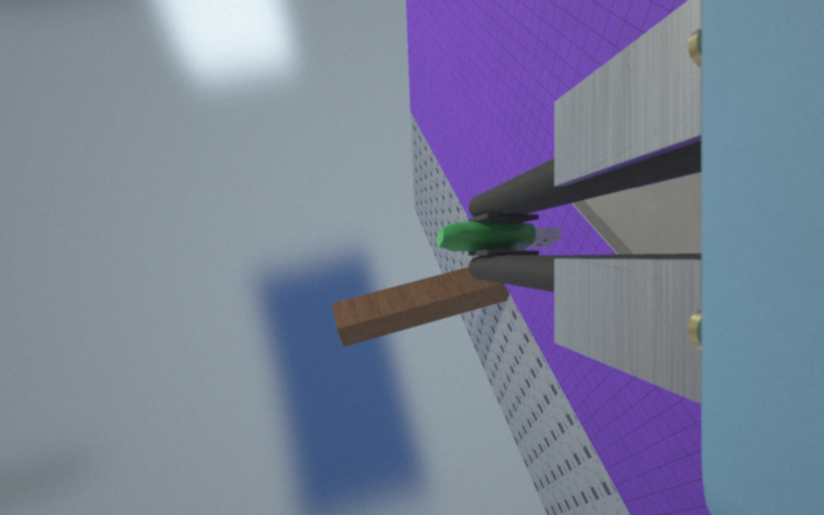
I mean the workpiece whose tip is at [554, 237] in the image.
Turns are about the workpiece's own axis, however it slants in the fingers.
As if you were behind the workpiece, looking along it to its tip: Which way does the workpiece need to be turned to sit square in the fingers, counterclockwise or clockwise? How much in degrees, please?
clockwise, 19°
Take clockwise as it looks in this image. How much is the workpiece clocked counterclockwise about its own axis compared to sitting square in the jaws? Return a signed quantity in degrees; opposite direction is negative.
19
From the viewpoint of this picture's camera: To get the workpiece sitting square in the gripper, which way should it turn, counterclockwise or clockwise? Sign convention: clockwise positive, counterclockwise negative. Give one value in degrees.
19
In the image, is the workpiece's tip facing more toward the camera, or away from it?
away
